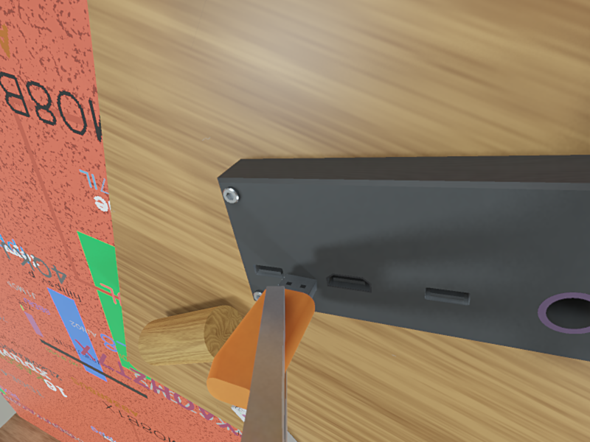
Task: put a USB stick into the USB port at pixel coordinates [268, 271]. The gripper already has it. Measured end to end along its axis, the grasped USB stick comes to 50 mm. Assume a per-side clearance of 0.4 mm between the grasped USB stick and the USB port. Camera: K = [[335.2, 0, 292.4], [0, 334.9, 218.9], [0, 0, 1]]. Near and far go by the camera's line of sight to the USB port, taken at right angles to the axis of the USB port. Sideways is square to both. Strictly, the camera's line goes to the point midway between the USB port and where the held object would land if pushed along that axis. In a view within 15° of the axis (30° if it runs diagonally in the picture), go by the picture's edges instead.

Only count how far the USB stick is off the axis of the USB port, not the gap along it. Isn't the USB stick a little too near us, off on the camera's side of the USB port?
Yes
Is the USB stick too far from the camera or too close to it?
Too close to the camera, by 5.5 mm.
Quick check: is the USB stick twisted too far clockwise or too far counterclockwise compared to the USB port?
clockwise
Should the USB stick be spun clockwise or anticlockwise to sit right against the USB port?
anticlockwise
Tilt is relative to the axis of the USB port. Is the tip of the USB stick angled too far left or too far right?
Too far right
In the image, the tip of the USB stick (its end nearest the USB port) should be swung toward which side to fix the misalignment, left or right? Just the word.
left
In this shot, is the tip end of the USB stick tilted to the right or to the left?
It's tilted to the right.
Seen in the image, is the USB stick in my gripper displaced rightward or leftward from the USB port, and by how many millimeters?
Rightward, 12.6 mm
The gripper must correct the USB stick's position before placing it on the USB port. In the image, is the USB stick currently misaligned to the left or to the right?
To the right
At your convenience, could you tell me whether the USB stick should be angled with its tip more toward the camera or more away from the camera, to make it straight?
Toward
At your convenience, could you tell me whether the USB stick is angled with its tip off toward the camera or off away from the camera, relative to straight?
Away
